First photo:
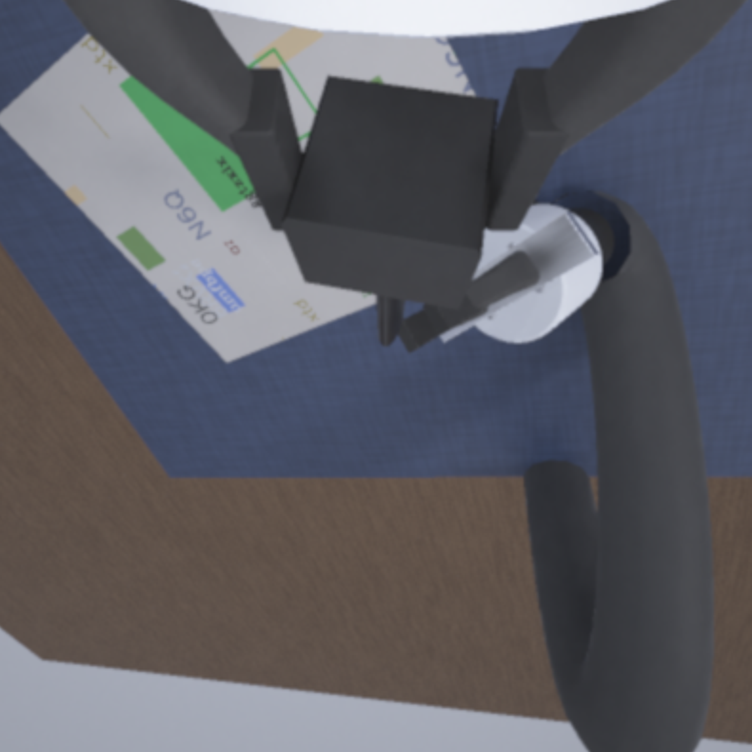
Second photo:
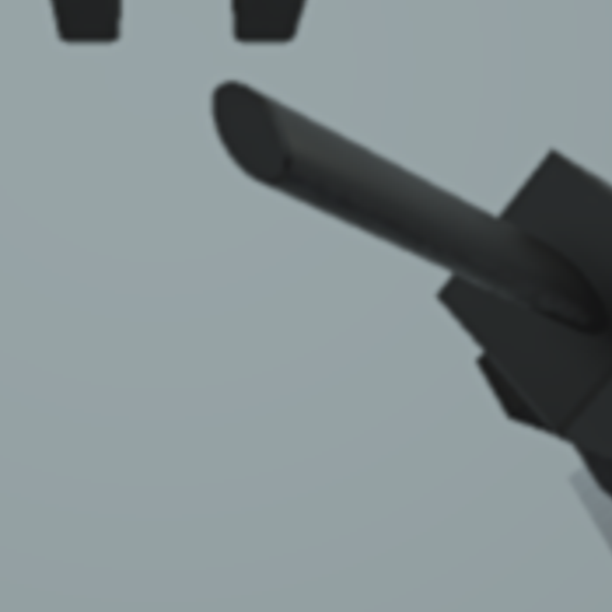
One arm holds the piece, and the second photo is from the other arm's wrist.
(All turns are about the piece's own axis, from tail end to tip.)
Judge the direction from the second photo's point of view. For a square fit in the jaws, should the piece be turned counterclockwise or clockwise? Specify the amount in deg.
clockwise, 11°

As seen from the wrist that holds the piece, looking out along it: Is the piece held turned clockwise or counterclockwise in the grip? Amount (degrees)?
clockwise, 11°
